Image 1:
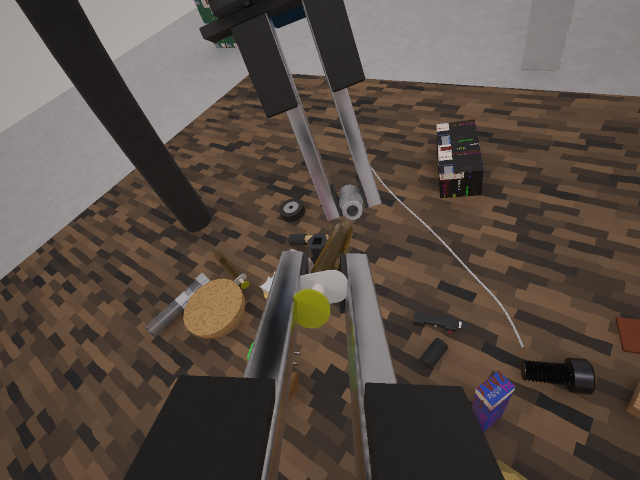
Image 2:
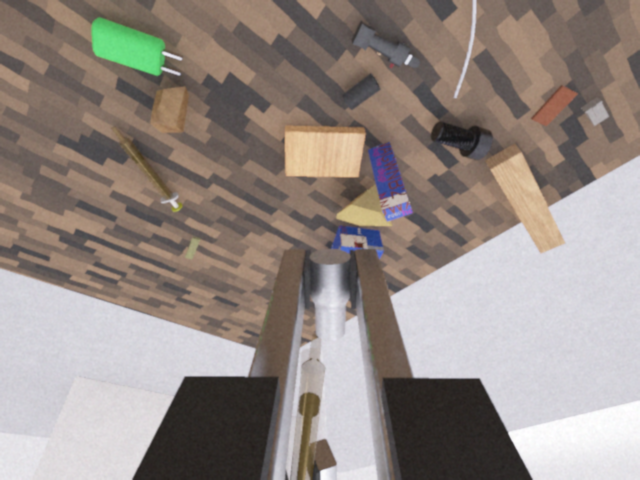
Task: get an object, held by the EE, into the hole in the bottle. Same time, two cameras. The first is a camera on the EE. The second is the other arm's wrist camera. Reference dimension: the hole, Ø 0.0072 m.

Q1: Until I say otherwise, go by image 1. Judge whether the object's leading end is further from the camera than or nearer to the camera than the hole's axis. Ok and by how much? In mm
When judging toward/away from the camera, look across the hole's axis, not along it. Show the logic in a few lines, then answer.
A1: Image 1: tip at [346, 224], hole at [352, 210]
Image 2: tip at [317, 335], hole at [330, 332]
Let g be the gap along the axis, d the offset away from image 1's camera, and s the offset to the right in image 1
s ≈ -5.1 mm
In image 1 it looks 7.4 mm out along the axis: 0.31 g + 0.95 d + 0.04 s = 7.4
In image 2 it looks 1.5 mm out along the axis: 0.81 g - 0.57 d - 0.09 s = 1.5
Solving: g = 5.6 mm, d = 6.2 mm
So: 6.2 mm further

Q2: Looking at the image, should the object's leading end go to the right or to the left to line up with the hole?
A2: right

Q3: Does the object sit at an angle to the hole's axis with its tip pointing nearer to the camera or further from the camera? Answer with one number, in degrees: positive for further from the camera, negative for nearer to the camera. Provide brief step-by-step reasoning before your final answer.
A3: Tip at [346, 224]
50 mm back along its center line: [334, 251]
If it were straight, that would be at [351, 260]
The difference has a component of 10.7 px nearer to the camera
At about 1.94 px/mm, that's 10.7 / 1.94 = 5.5 mm
Its back end leans asin(5.5 / 50) = 6° that way, so its tip points further from the camera
So: 6
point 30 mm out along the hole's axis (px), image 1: [356, 227]
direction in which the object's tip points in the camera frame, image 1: [0.18, -0.29, 0.94]
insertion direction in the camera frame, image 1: [0.03, -0.38, 0.93]
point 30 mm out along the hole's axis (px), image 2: [330, 387]
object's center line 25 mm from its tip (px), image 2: [311, 384]
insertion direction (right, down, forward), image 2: [-0.02, -0.94, -0.35]
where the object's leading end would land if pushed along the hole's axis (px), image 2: [316, 325]
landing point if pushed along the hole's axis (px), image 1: [346, 221]

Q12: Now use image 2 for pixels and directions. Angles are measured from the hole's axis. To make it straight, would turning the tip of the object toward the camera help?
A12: Yes

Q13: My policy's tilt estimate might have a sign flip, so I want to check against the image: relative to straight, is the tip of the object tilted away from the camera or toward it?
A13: The tip is tilted away from the camera.
